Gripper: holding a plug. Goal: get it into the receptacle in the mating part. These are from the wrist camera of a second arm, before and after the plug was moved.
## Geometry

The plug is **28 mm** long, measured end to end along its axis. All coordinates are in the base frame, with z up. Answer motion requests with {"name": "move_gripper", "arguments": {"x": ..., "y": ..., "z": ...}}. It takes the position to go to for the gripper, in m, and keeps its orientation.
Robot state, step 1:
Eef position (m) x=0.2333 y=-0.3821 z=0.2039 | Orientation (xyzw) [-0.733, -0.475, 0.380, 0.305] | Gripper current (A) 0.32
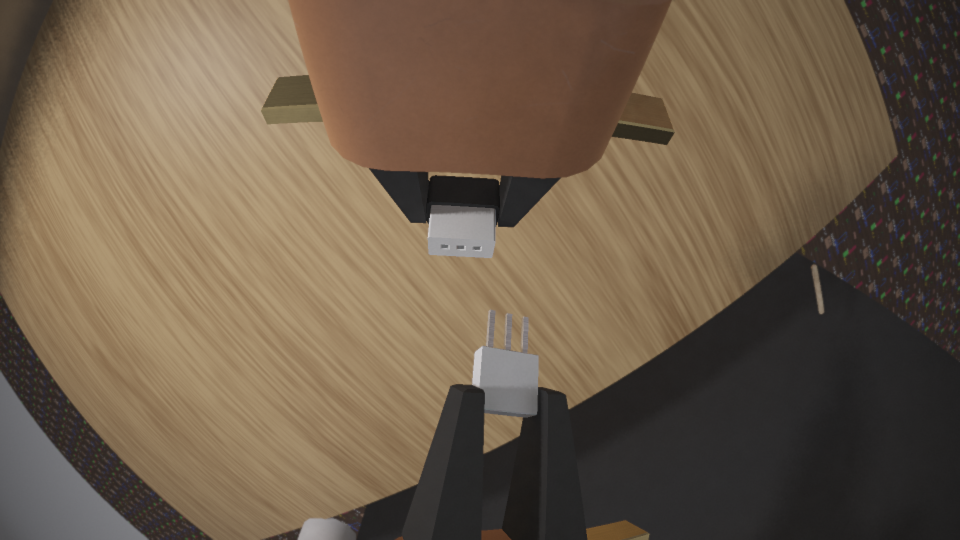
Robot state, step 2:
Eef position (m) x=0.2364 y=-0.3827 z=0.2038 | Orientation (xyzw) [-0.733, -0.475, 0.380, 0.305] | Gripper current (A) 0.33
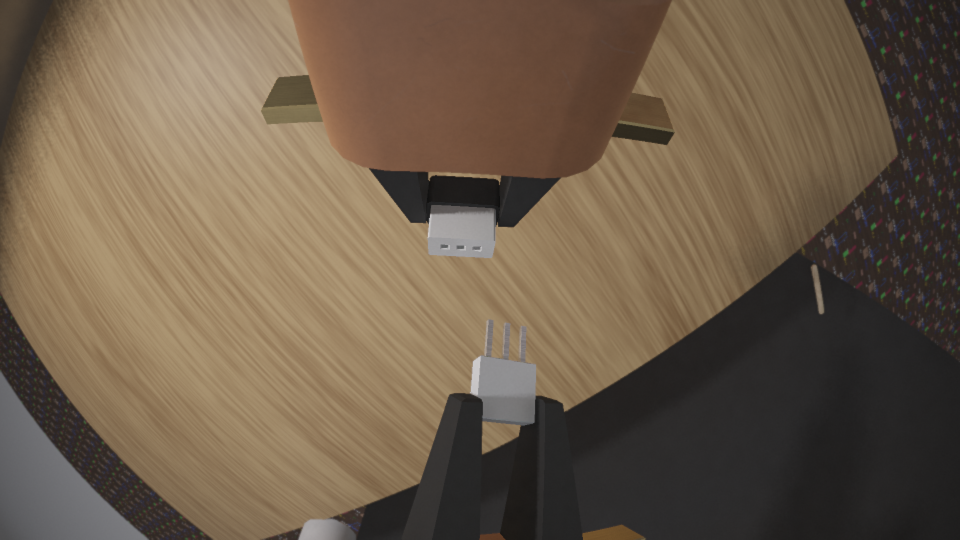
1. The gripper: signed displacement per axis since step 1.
x=0.0031 y=-0.0006 z=-0.0001
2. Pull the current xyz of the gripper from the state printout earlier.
x=0.2364 y=-0.3827 z=0.2038
